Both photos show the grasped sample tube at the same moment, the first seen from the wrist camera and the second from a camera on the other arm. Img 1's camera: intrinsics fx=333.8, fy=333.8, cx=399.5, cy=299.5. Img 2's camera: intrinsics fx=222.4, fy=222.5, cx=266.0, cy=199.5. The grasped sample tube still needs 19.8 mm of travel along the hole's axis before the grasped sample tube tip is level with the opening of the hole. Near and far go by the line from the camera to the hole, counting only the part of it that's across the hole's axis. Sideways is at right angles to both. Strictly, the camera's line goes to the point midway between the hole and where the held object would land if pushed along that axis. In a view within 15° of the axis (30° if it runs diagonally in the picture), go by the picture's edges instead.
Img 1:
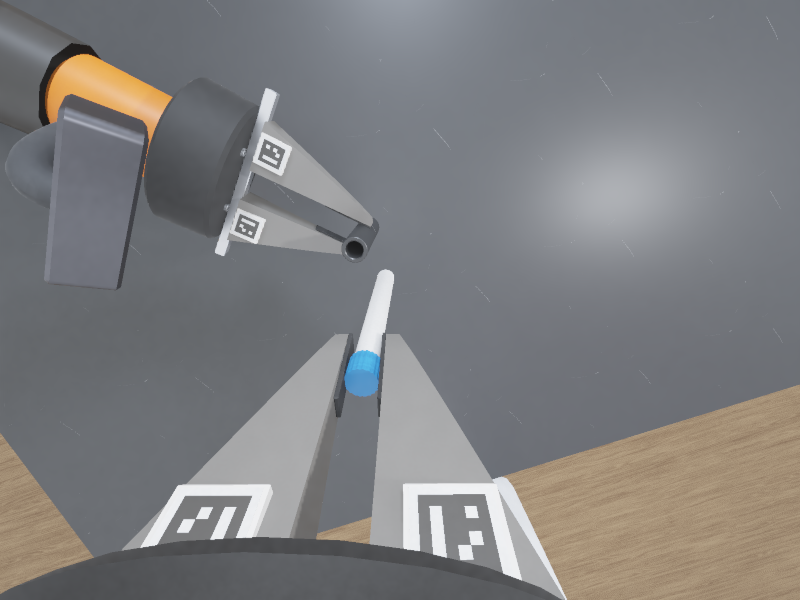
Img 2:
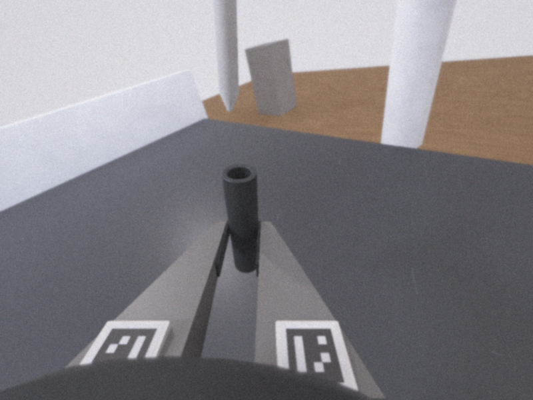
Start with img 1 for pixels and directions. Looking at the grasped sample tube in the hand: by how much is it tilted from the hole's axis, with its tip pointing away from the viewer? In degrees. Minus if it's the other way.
-3
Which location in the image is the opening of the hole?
(354, 250)
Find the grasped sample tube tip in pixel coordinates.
(387, 271)
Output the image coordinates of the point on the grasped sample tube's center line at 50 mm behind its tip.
(376, 318)
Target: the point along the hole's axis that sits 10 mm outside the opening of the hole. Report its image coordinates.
(351, 255)
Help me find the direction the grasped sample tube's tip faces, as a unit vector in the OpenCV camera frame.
[0.05, -0.46, 0.89]
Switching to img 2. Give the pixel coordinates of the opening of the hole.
(239, 172)
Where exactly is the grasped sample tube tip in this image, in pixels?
(230, 110)
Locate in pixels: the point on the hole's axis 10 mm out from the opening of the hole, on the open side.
(237, 151)
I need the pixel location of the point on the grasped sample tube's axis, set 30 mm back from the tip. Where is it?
(225, 28)
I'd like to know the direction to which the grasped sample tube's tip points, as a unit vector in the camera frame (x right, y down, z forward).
[-0.05, 0.80, 0.60]
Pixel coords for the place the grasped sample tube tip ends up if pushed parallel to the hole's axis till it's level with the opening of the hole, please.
(233, 150)
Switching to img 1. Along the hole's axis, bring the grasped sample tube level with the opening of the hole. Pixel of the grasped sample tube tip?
(390, 260)
